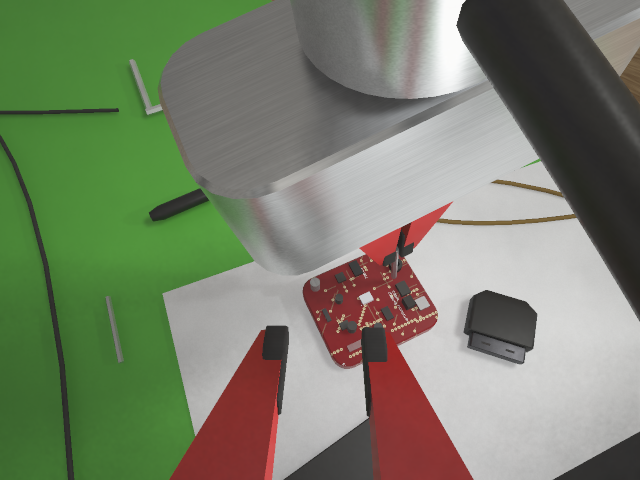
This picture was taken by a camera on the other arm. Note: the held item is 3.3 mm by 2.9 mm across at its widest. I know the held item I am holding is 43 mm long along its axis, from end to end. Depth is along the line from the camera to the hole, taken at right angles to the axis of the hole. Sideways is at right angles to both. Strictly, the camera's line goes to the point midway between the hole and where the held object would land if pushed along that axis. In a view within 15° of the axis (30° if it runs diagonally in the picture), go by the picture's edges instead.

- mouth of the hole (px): (396, 263)
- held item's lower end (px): (393, 276)
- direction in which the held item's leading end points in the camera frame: [0.13, 0.40, 0.91]
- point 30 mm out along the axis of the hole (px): (403, 240)
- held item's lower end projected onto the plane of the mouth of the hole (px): (393, 277)
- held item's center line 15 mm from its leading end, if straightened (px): (397, 266)
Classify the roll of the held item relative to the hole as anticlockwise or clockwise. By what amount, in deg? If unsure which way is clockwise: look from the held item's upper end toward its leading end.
Unclear from this view: probably between 38° clockwise and 9° anticlockwise. I'd look again from closer, or from another side.
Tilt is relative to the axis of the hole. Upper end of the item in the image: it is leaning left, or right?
left
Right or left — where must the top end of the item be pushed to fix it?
It must be pushed to the right.
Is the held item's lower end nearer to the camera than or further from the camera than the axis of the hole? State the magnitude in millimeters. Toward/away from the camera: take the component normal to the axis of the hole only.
9.2 mm nearer
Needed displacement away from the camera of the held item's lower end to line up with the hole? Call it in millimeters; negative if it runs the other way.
+9.2
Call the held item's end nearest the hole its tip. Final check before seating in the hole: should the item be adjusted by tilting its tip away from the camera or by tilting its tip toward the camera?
It should be adjusted by tilting its tip 6° toward the camera.
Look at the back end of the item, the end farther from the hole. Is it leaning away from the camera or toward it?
Toward it
